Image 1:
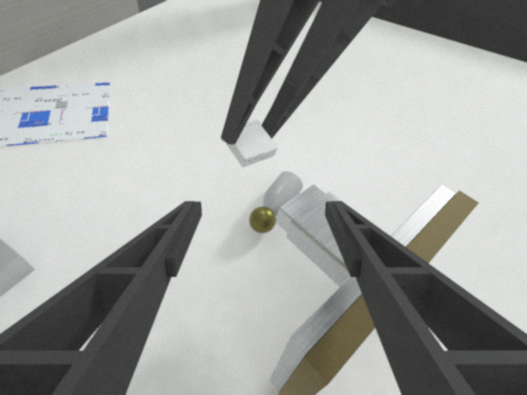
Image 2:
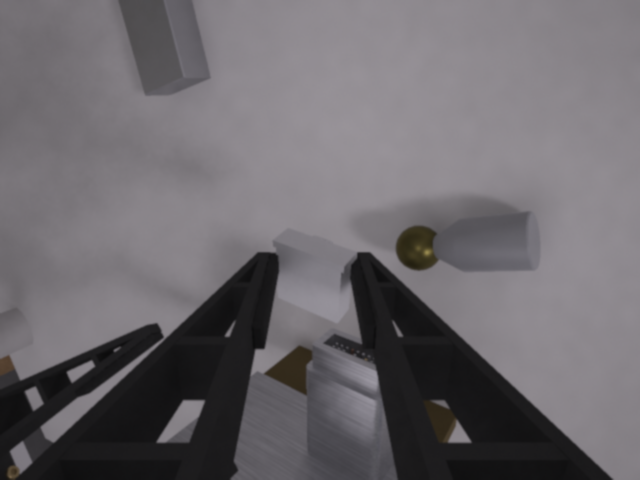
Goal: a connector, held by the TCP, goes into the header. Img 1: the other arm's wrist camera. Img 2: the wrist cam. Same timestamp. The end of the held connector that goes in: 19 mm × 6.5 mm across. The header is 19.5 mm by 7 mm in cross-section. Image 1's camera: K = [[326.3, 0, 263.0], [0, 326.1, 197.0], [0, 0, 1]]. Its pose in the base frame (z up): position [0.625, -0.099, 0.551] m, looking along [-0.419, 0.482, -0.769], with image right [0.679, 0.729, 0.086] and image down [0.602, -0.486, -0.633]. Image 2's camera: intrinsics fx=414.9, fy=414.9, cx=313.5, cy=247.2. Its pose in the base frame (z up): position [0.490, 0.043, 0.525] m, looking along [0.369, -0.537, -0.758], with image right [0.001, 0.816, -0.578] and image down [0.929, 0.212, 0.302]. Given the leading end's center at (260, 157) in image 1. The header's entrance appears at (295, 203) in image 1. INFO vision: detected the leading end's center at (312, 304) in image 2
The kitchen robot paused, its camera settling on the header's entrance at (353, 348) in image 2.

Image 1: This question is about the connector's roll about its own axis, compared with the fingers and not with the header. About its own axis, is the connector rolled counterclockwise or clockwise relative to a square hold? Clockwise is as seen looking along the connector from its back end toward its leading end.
Clockwise
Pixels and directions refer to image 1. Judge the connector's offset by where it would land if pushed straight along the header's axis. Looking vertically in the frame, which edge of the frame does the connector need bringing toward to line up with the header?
The bottom edge
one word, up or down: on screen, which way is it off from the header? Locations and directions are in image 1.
up
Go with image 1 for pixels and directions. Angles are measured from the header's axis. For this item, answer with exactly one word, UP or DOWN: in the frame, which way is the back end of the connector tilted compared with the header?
UP
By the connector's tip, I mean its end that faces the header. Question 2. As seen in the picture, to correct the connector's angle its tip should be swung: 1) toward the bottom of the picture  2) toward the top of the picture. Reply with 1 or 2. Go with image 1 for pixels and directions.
2
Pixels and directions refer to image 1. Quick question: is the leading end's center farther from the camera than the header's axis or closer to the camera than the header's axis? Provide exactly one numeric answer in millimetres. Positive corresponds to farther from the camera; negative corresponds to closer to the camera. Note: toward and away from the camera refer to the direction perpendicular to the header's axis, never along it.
-16
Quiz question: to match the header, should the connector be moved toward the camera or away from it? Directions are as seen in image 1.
Away from it
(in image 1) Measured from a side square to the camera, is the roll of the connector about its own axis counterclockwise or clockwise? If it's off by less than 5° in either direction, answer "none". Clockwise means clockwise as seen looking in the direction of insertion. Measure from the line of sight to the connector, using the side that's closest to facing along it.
Counterclockwise
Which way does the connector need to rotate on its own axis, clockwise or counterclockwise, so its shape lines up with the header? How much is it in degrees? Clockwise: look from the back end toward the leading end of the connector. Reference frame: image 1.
4.3° clockwise
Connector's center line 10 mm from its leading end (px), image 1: (249, 142)
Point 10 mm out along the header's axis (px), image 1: (281, 191)
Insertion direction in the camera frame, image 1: [0.68, 0.60, -0.42]
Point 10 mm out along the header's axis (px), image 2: (354, 321)
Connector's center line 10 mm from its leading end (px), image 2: (313, 275)
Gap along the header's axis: 22 mm
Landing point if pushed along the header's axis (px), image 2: (312, 370)
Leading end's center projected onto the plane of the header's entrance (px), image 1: (294, 185)
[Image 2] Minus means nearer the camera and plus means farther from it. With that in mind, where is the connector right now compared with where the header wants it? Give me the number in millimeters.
-12 mm
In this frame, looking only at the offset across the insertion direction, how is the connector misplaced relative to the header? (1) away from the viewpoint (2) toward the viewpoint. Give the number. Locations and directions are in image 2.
2
